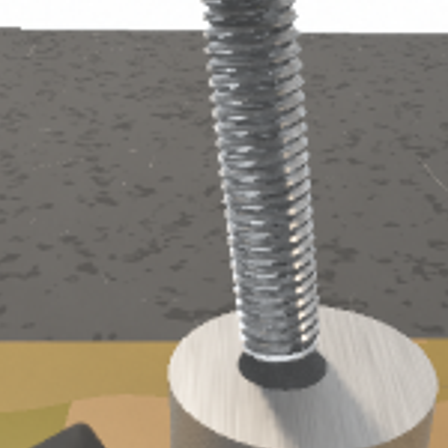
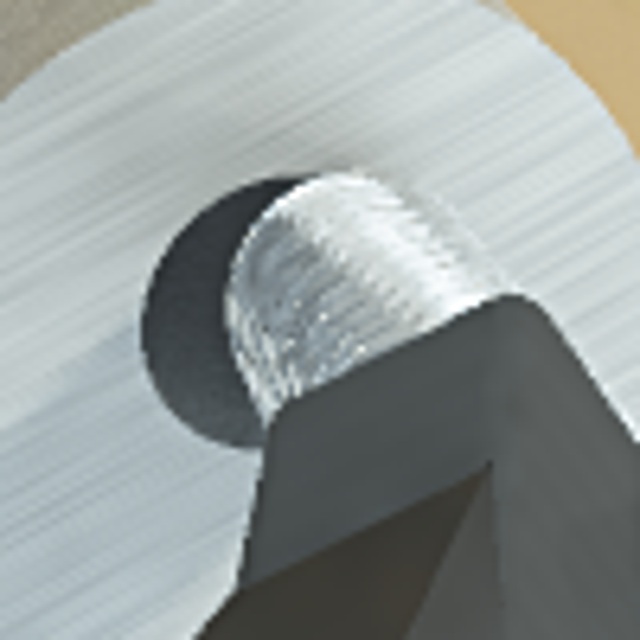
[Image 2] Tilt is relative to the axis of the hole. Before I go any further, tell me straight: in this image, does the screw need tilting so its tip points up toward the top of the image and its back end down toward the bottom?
Yes
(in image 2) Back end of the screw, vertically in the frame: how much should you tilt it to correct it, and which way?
6°, down
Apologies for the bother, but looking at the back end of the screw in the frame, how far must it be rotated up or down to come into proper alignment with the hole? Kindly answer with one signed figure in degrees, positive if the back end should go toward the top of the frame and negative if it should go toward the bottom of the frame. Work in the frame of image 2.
-6°
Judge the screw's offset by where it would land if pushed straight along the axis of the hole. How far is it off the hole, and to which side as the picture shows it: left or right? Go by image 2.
4 mm to the right
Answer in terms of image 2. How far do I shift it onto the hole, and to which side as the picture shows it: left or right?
4 mm to the left
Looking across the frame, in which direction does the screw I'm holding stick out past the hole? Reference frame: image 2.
To the right.
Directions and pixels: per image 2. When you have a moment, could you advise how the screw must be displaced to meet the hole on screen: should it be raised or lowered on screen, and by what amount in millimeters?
Lowered, 2 mm
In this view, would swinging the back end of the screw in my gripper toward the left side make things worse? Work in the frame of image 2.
Yes
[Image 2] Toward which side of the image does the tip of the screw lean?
Right
